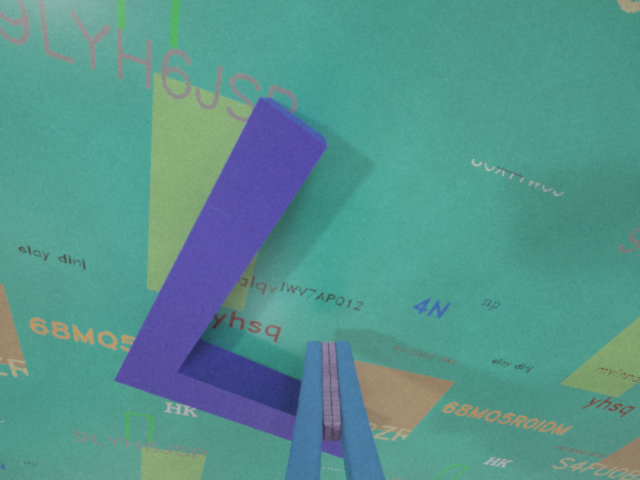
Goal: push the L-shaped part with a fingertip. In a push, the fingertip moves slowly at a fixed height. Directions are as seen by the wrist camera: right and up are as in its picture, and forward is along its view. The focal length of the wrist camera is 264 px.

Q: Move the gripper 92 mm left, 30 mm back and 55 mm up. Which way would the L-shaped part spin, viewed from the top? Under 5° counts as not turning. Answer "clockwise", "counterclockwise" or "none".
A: counterclockwise

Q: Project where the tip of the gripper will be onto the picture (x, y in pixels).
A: (15, 204)

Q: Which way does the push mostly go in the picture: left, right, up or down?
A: left

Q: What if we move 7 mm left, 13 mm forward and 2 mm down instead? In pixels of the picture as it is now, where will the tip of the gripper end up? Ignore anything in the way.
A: (311, 342)

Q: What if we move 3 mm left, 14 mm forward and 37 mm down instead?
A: (320, 417)

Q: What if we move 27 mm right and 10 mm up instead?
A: (394, 324)

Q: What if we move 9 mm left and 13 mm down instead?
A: (304, 382)
